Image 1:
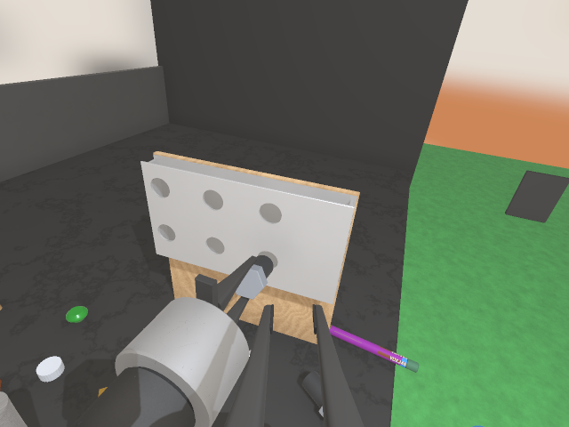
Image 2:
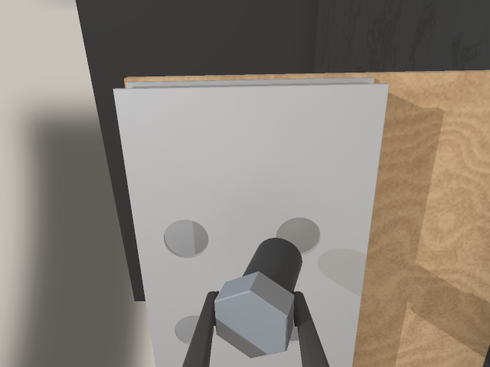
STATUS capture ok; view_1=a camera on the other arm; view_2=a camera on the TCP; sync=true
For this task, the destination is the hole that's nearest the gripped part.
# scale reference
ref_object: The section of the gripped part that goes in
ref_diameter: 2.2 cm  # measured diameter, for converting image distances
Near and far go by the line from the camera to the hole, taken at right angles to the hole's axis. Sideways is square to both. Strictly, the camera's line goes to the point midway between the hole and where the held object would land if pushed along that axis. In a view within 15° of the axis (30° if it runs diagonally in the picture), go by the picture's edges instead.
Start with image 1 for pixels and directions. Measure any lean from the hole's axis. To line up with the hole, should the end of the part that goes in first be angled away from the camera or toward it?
toward
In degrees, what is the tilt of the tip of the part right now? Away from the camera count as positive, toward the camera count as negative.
+18°
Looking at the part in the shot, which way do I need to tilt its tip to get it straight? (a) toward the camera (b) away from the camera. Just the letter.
a
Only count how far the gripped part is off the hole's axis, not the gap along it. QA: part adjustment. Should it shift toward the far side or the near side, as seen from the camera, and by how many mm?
Far side, 13 mm
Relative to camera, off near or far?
Near
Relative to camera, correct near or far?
Far
